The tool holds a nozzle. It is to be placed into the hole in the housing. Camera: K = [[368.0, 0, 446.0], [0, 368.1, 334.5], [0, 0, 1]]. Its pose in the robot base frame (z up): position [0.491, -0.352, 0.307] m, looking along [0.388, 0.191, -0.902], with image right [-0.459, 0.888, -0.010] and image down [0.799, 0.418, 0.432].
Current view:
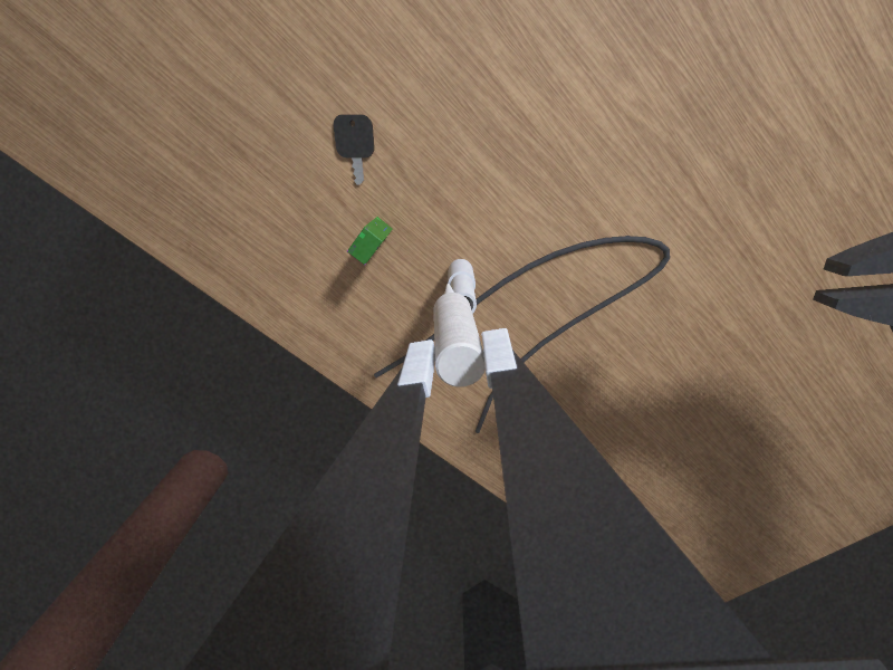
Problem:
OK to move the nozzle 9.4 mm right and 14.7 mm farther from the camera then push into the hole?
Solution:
No. Swing the nozzle's tail end 3.1° left, pivoting on its tip. Then make that move, and push it straight in.
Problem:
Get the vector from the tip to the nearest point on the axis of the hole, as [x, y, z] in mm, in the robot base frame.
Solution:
[7.9, 15.5, 0.0]
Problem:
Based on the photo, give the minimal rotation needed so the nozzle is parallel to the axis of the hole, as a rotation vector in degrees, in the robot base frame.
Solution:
[3, 2, 0]
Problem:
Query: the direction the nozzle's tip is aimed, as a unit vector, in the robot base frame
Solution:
[0.03, -0.04, -1.00]
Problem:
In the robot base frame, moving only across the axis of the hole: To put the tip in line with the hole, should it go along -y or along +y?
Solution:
+y
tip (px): (448, 285)
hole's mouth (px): (463, 305)
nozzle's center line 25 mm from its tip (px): (450, 298)
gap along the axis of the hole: 2.2 mm
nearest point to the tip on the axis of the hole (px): (463, 306)
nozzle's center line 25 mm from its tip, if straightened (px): (447, 299)
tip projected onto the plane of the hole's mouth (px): (448, 284)
